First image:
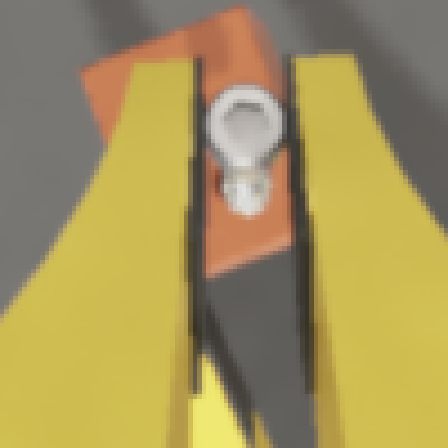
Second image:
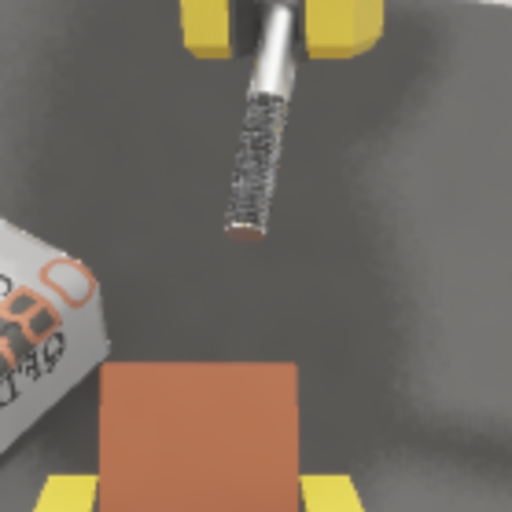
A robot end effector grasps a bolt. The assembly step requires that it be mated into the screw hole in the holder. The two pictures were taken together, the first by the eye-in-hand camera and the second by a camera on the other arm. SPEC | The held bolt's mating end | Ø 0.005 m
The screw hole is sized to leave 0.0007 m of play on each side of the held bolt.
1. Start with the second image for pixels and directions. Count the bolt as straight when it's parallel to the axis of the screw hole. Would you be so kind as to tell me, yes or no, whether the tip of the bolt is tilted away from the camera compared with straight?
No

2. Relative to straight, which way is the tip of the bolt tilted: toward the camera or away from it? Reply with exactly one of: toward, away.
toward

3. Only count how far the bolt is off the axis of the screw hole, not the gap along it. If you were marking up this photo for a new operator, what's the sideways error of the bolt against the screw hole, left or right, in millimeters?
Right, 2.3 mm

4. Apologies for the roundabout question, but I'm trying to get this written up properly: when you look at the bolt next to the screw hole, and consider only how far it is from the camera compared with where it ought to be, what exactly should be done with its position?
Move it farther from the camera

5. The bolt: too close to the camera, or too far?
Too close

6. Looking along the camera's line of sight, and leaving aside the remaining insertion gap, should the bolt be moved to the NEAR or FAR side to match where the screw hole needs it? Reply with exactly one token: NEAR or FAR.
FAR

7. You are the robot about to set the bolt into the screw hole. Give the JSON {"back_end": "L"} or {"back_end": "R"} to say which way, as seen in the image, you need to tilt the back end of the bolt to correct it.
{"back_end": "L"}

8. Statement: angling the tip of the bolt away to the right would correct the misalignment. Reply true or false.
true

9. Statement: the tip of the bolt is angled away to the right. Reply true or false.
false
